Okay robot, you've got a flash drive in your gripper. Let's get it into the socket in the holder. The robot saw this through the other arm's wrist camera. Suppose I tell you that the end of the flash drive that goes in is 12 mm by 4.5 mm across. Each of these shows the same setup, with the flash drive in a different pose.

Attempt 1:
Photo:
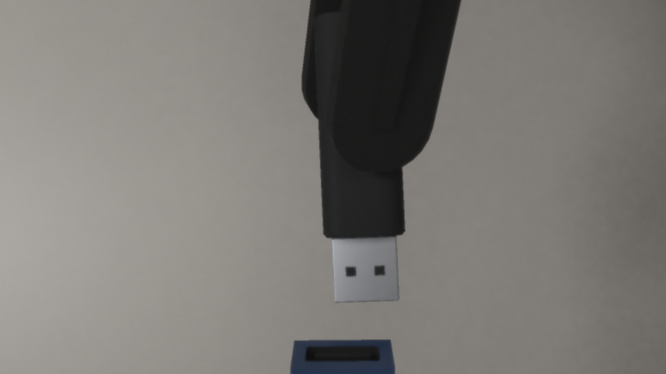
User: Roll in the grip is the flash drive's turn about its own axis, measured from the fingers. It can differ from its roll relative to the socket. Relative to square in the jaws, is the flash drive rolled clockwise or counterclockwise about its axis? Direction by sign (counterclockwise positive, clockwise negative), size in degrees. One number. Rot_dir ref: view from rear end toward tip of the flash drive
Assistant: -19.2

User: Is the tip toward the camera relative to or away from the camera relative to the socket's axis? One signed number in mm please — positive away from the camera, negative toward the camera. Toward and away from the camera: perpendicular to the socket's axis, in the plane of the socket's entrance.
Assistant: 11.7
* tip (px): (367, 299)
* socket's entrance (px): (342, 353)

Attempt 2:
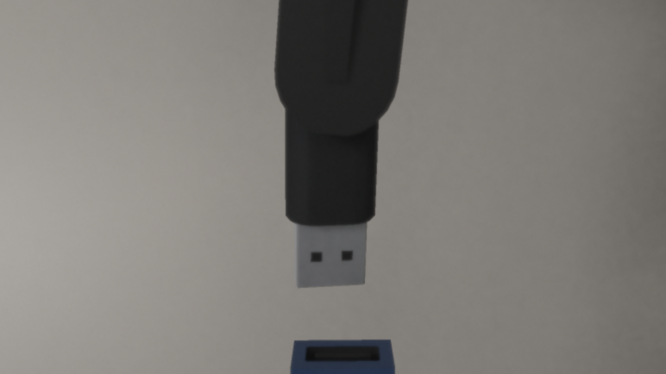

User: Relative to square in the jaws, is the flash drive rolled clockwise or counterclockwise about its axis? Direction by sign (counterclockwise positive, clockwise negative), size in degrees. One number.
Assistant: 9.7

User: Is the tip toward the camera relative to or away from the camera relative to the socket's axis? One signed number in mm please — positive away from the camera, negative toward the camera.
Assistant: 6.0
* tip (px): (329, 281)
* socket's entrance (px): (342, 353)

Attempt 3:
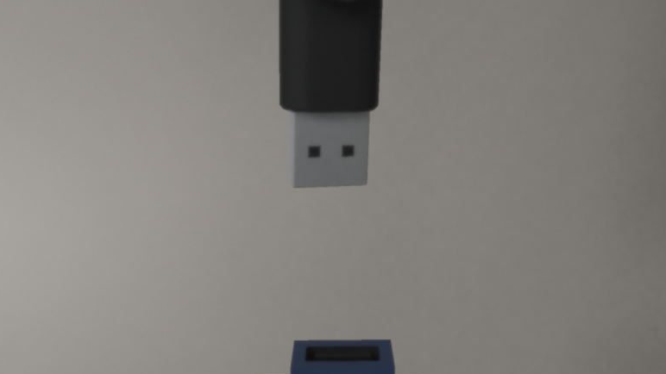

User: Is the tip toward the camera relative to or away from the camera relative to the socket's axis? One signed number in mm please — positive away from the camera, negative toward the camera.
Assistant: 0.1
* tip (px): (327, 183)
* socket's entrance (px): (342, 353)

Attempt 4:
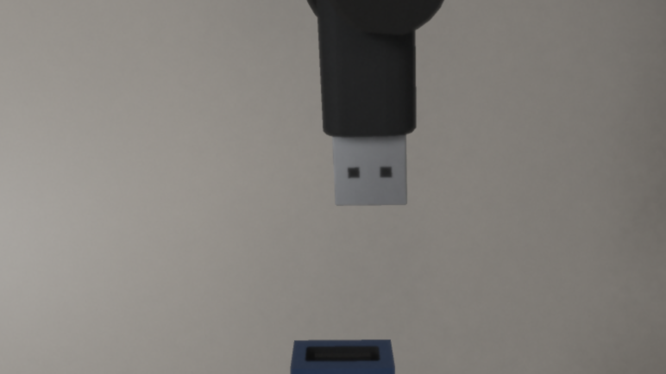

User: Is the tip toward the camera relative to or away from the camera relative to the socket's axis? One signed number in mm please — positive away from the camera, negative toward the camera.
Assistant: 5.7
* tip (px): (371, 202)
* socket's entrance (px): (342, 353)

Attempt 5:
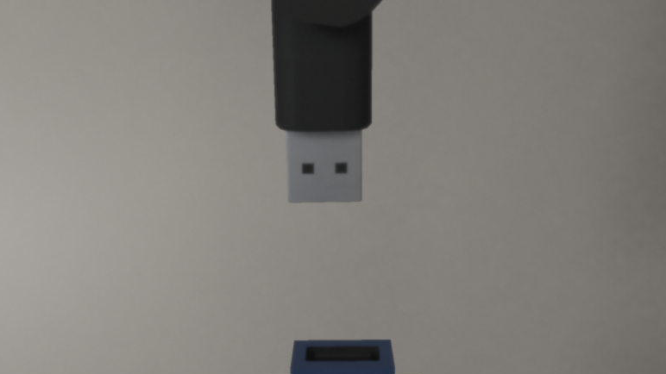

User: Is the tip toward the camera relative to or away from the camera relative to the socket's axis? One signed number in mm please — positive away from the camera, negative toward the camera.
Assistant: 3.1
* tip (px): (324, 198)
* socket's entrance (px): (342, 353)

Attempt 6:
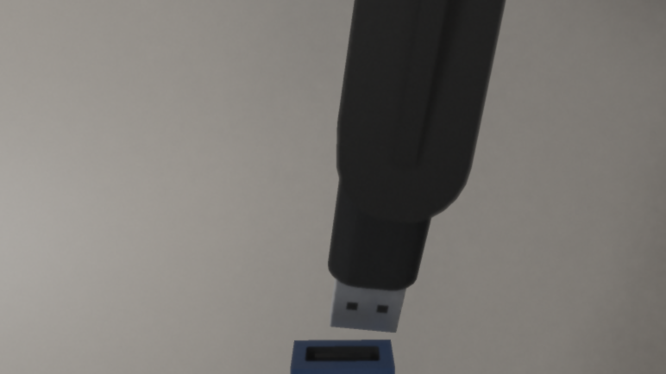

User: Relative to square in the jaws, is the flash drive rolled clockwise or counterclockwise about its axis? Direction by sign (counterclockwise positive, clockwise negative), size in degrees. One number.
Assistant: 1.2

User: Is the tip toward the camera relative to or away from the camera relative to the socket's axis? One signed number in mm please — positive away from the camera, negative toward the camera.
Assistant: 6.9
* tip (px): (362, 321)
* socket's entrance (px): (342, 353)

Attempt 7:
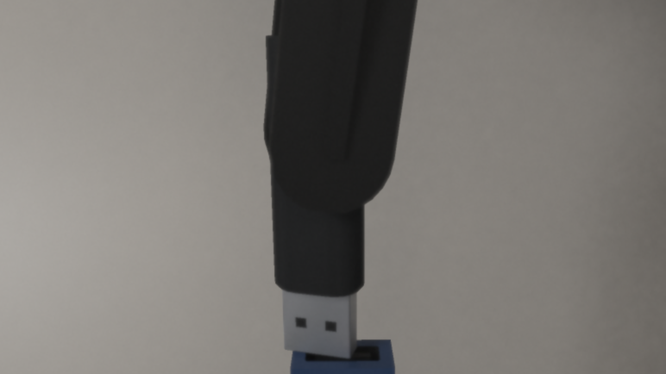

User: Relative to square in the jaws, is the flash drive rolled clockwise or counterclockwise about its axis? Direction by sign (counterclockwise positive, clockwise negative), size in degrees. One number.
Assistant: -25.6

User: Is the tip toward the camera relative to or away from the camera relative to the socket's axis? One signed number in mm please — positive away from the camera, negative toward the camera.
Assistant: 1.6
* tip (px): (320, 348)
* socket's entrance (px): (342, 353)

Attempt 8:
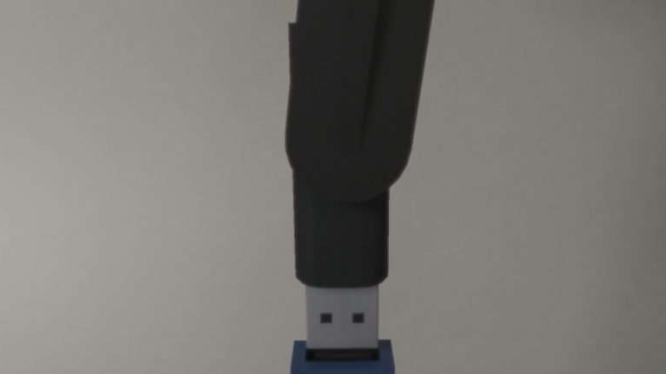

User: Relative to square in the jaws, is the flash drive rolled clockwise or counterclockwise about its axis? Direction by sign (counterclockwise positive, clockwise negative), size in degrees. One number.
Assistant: 0.0

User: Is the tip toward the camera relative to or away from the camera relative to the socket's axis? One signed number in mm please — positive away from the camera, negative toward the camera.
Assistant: 0.0
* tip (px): (342, 342)
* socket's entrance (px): (342, 353)
